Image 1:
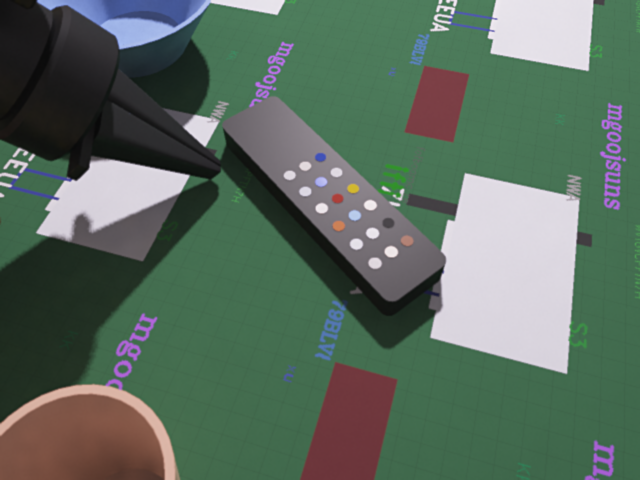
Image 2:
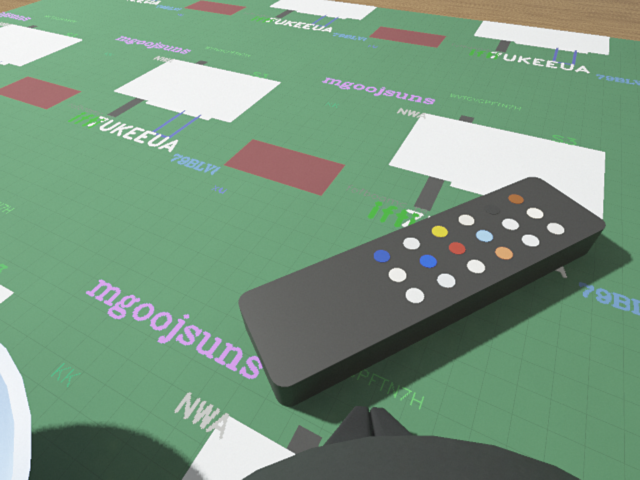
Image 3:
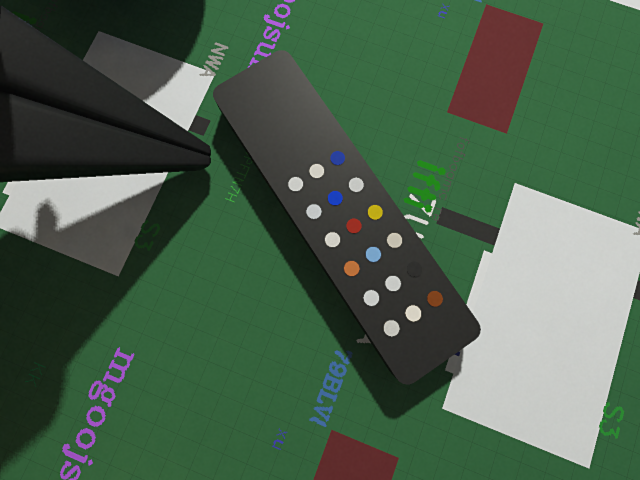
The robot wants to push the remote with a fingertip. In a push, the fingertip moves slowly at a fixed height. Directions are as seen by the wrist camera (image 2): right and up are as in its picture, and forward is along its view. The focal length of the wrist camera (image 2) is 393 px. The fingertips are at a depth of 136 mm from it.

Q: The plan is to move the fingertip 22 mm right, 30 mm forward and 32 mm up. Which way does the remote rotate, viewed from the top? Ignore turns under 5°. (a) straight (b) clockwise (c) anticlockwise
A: b
